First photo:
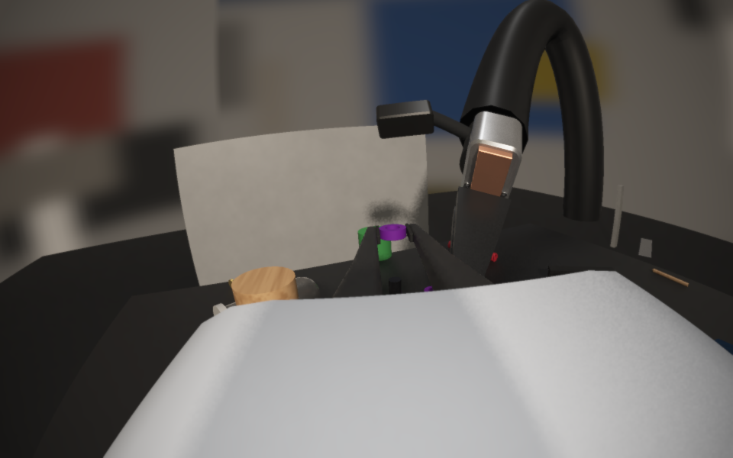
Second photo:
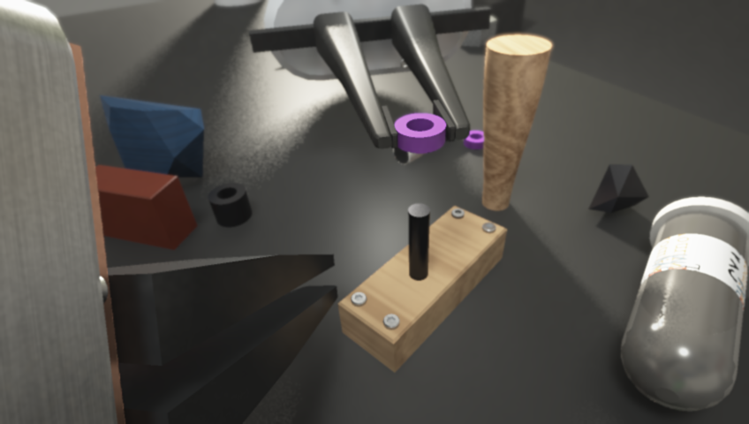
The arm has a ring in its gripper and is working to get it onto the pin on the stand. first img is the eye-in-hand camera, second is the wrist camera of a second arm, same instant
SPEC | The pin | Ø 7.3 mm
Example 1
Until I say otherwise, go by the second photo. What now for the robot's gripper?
It's lined up and straight, so push it straight on.
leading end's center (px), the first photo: (393, 236)
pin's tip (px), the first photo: (394, 279)
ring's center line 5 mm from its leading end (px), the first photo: (392, 228)
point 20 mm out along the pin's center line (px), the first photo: (393, 247)
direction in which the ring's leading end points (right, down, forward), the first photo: [0.07, 0.96, 0.26]
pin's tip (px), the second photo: (419, 210)
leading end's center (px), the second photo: (419, 141)
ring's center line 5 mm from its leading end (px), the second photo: (420, 126)
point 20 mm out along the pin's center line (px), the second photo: (419, 158)
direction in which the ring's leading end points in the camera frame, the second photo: [0.06, 0.78, 0.63]
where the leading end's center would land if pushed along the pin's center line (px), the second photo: (419, 209)
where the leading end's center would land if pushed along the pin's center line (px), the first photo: (394, 279)
